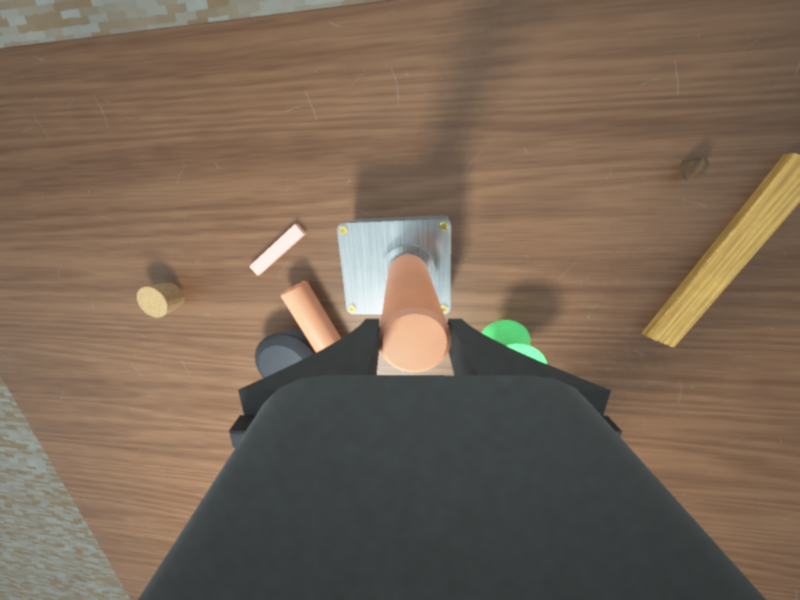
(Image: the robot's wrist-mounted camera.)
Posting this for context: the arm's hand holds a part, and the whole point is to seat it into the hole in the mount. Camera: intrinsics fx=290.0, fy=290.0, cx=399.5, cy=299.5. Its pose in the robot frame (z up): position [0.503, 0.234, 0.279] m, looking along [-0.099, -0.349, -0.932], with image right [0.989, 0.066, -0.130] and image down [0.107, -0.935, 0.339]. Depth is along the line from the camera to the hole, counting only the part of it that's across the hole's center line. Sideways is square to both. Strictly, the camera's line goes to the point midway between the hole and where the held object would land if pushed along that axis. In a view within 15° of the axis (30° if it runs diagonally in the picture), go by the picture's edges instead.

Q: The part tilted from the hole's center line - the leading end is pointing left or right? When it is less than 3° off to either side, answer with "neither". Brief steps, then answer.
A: Leading end at (407, 273)
50 mm back along its center line: (410, 296)
If it were straight, that would be at (398, 295)
The difference has a component of 10.8 px right
At about 1.73 px/mm, that's 10.8 / 1.73 = 6.2 mm
Its back end leans asin(6.2 / 50) = 7° that way, so its leading end points left
Final answer: left

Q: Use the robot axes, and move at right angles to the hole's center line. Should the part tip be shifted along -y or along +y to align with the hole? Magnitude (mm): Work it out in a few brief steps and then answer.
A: Move right ≈ 0.0 mm, along [0.95, -0.30, 0.00]
Move farther from the camera ≈ 4.2 mm, along [-0.30, -0.95, 0.00]
y: 0.0 × -0.3 + 4.2 × -0.95 = -4.0 mm
Final answer: -y, 4.0 mm

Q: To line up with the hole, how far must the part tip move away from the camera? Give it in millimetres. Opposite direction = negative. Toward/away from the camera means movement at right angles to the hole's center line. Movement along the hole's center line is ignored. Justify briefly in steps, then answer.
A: Leading end at (407, 273), hole at (408, 273)
Gap along the axis ≈ 16.1 mm
Pushed straight in, it lands at (409, 268)
Its miss has a component of 5.2 px closer to the camera
Scale that way ≈ 1.22 px/mm
Offset = 5.2 / 1.22 = 4.3 mm
Final answer: 4.3

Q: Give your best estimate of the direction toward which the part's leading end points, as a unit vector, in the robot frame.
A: [-0.13, 0.00, -0.99]

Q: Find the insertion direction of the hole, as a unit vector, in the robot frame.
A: [0.00, 0.00, -1.00]

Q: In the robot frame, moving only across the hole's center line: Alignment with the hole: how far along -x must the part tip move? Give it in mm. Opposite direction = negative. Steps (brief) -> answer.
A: Move right ≈ 0.0 mm, along [0.95, -0.30, 0.00]
Move farther from the camera ≈ 4.2 mm, along [-0.30, -0.95, 0.00]
x: 0.0 × 0.95 + 4.2 × -0.3 = -1.3 mm
Final answer: 1.3

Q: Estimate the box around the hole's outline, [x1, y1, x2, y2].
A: [388, 253, 427, 291]

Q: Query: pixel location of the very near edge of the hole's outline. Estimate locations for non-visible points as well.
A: (415, 255)

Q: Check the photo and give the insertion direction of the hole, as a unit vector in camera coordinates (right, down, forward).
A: [0.13, -0.34, 0.93]

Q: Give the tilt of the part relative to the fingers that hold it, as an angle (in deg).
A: 0°

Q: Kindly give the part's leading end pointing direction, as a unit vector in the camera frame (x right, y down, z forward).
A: [0.00, -0.35, 0.94]
